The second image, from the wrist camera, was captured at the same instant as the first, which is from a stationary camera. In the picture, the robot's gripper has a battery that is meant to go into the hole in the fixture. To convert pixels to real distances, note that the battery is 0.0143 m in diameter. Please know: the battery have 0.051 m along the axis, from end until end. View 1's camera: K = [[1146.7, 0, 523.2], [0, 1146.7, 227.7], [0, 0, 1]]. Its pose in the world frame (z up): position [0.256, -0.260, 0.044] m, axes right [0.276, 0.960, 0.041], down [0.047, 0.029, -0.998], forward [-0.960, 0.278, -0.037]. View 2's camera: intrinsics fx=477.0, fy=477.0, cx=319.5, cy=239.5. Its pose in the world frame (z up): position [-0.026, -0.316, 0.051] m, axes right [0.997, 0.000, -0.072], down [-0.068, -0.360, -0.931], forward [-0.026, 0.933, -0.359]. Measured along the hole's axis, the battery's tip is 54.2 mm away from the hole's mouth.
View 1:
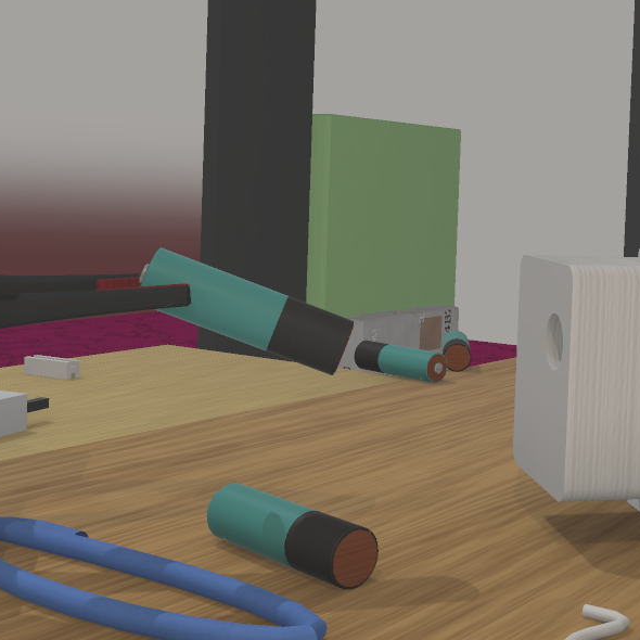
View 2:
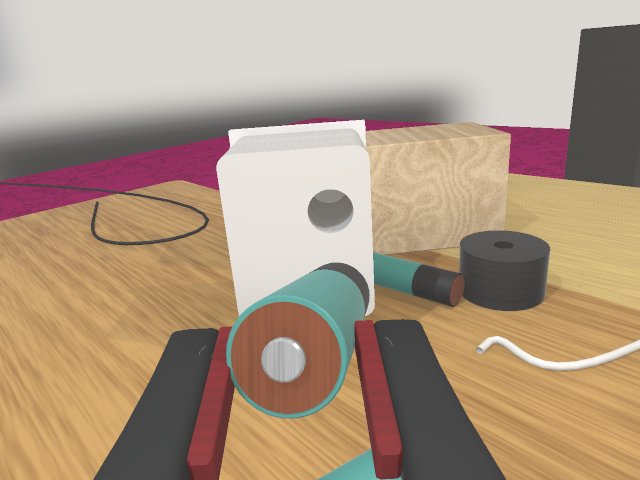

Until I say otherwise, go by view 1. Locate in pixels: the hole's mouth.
[554, 341]
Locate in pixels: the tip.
[344, 348]
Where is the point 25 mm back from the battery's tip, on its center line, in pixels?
[247, 312]
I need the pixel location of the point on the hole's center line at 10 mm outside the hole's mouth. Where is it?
[517, 341]
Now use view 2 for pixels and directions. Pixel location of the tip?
[336, 295]
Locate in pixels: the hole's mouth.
[330, 211]
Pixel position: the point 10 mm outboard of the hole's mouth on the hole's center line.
[331, 221]
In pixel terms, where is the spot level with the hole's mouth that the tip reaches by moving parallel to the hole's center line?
[331, 216]
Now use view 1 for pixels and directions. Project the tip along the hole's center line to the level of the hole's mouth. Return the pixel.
[553, 348]
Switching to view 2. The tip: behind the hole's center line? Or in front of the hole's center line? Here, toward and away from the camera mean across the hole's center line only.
Behind
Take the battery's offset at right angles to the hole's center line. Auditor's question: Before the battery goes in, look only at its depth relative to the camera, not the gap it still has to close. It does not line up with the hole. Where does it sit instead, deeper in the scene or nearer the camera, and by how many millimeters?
Deeper in the scene, 2 mm
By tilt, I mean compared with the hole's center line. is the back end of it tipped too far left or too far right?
left
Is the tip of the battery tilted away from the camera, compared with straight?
Yes
